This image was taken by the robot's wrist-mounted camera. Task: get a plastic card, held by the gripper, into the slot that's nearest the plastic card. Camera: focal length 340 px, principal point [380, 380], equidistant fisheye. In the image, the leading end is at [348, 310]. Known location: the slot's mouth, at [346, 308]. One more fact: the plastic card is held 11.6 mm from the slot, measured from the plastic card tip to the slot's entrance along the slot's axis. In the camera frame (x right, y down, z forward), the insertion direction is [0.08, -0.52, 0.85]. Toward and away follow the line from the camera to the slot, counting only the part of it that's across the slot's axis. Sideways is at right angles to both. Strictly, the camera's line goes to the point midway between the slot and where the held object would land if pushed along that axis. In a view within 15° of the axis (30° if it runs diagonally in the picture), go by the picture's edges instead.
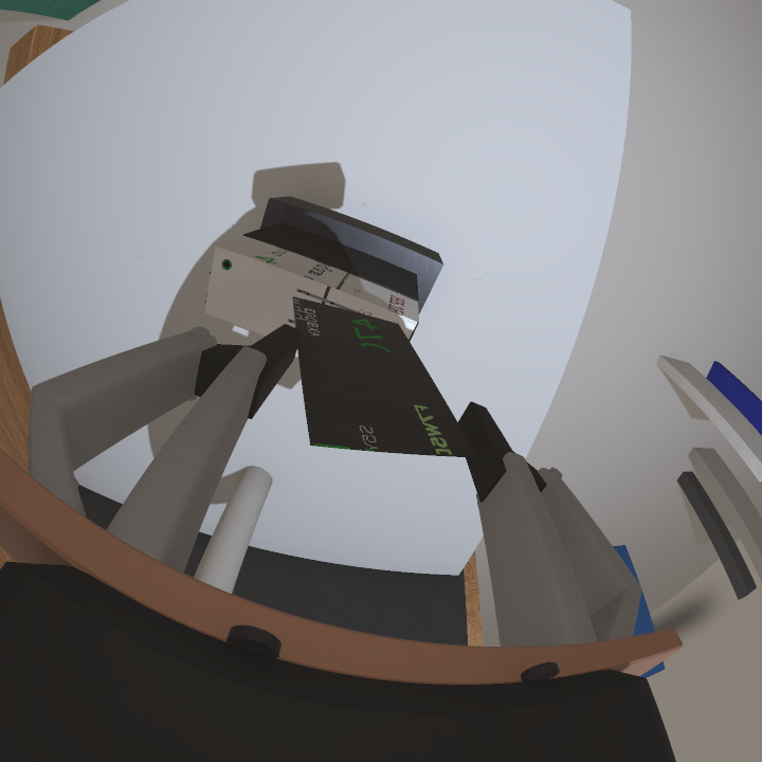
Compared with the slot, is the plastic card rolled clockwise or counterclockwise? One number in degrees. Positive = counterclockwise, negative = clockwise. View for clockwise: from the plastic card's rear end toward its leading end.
-1
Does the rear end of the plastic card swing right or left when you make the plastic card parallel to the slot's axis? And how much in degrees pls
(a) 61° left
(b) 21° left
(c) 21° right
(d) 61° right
b
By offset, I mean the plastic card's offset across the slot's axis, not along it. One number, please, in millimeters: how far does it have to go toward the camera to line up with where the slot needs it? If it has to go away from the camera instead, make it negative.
-4.1 mm
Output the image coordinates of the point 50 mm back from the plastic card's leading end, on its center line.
[373, 375]
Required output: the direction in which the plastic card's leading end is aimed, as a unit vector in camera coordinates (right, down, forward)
[-0.26, -0.61, 0.75]
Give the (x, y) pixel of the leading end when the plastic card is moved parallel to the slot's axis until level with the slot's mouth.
[352, 303]
